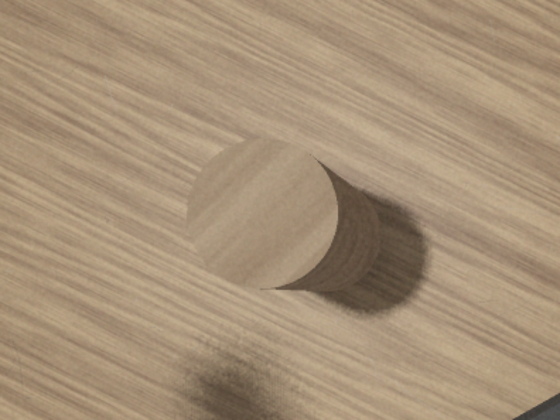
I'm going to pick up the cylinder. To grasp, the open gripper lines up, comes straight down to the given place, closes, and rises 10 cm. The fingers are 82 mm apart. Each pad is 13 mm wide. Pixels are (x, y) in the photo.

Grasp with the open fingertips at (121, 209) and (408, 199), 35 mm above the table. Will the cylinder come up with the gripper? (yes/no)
yes
